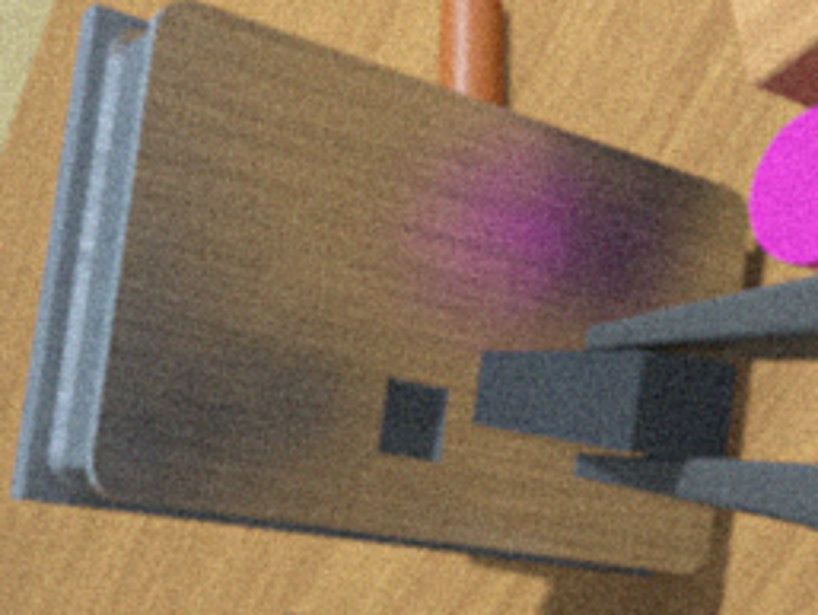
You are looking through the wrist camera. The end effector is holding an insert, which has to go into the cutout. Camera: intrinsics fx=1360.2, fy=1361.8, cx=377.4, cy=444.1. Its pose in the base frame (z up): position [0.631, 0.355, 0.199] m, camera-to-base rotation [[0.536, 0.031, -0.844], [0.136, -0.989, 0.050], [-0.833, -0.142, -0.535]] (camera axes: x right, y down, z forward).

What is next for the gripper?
Swing the insert's rear end 2 deg up in the image and 19 deg farther from the camera, pivoting on its tip. Roll it 2 deg clockwise, as seen from its rear end. Move the insert 4.1 mm down in the image and 0.6 mm closer to the camera. Then push it straight in.

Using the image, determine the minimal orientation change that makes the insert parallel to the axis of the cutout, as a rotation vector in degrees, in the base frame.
[0, 19, 5]

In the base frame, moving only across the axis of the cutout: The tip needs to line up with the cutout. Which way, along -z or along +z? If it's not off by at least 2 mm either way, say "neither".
neither

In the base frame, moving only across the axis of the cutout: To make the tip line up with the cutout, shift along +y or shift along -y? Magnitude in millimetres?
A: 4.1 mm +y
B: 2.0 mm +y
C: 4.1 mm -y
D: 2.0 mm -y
C

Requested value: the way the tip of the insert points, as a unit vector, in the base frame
[-0.94, 0.09, -0.32]

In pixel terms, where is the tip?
(512, 391)

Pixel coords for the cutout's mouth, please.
(413, 420)

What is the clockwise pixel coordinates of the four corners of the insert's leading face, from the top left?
(482, 349), (551, 359), (542, 432), (472, 423)

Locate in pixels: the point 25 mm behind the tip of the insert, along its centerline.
(583, 398)

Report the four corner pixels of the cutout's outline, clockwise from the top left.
(387, 376), (449, 389), (439, 463), (377, 452)

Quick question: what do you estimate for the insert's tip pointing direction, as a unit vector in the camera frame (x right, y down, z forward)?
[-0.22, -0.07, 0.97]

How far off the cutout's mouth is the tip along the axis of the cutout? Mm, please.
21.8 mm

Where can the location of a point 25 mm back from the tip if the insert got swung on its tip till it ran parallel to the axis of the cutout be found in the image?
(647, 391)

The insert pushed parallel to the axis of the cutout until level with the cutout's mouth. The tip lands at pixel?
(417, 391)
